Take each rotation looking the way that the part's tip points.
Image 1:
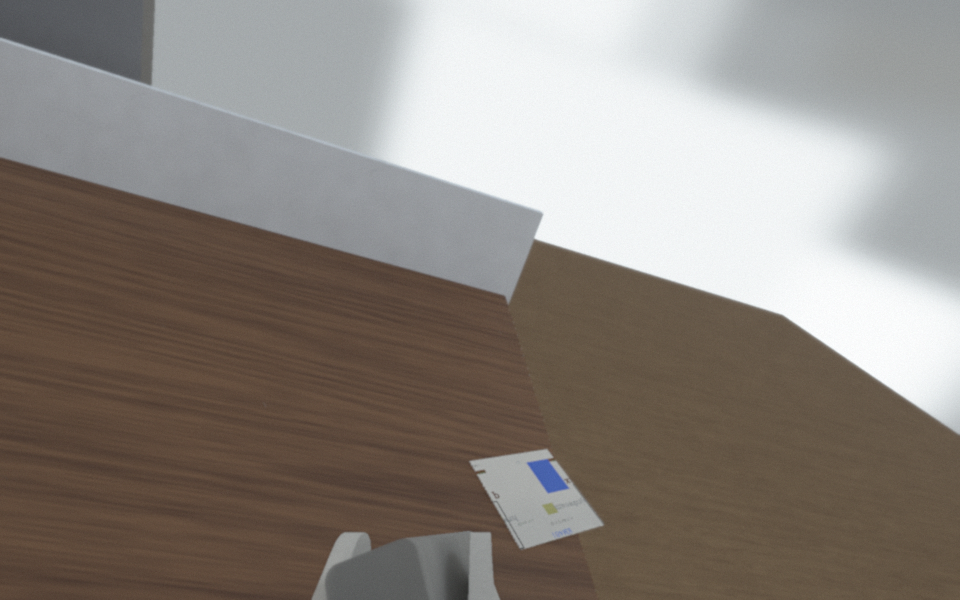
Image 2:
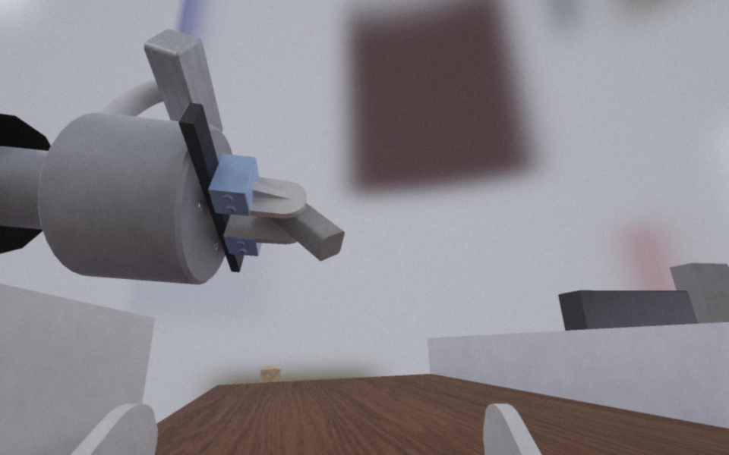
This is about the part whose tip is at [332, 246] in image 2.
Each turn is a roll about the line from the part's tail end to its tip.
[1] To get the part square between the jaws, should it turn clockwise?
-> Yes
